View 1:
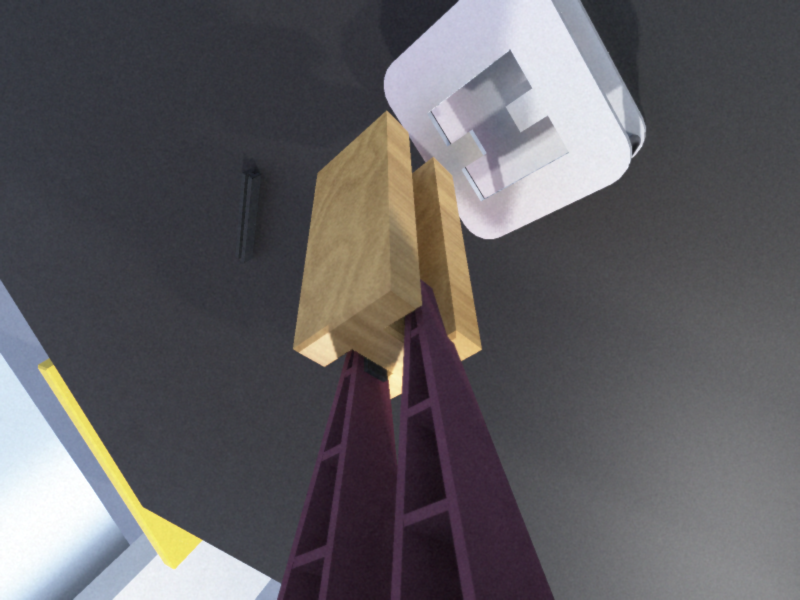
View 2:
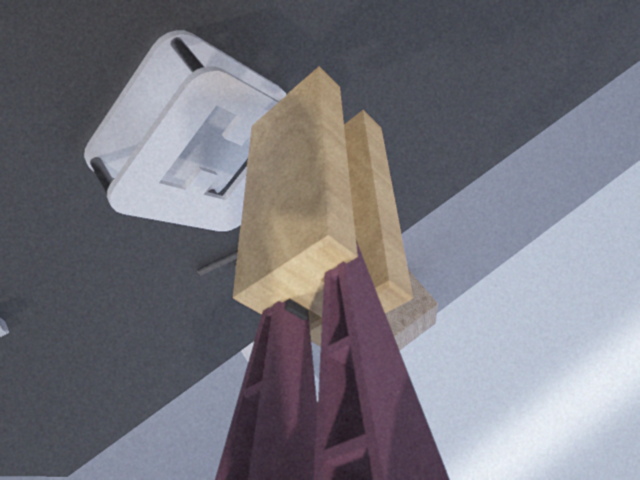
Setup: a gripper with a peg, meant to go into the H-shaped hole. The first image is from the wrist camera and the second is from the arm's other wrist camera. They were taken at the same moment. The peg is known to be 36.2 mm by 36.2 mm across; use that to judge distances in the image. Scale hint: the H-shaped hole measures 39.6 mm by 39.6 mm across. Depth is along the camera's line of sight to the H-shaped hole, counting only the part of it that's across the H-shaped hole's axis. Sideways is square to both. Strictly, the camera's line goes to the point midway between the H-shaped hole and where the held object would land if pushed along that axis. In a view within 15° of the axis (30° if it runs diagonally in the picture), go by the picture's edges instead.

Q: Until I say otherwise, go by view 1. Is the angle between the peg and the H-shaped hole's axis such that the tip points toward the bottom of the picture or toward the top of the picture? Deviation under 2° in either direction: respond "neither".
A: Up

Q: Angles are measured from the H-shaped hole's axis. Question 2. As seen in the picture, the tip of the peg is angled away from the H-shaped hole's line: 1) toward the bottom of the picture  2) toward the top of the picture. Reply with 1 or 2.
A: 2

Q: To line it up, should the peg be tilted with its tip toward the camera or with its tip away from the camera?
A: Tilt it 19° with its tip toward the camera.

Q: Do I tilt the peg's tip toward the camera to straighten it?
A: Yes.

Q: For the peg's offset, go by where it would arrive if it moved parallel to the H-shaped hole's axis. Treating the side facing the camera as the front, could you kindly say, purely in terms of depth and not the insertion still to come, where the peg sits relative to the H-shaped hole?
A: Behind it

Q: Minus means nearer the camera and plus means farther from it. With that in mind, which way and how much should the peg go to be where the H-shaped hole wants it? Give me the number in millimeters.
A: -37 mm

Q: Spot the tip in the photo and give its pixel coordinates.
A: (385, 172)

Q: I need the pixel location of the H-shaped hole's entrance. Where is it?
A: (494, 132)

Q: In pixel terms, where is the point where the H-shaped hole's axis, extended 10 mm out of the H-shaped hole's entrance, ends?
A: (483, 139)

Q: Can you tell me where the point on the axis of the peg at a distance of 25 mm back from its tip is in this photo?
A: (385, 212)

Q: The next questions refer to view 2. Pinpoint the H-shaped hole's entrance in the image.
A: (221, 157)

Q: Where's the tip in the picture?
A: (316, 124)

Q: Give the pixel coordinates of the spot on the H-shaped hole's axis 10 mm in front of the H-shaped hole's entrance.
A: (233, 173)

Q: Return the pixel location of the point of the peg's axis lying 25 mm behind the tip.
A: (318, 164)

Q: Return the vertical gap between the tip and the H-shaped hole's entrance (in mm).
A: 19

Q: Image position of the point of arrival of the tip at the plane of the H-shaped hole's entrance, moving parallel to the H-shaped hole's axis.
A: (290, 96)

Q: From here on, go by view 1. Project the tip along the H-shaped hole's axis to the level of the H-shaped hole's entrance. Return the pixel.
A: (410, 156)

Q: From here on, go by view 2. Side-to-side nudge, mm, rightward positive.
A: -38 mm

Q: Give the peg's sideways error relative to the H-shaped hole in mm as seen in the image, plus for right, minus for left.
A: +38 mm

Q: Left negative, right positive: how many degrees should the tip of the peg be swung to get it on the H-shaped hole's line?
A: -24°

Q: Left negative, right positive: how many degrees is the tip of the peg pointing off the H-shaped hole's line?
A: 24°
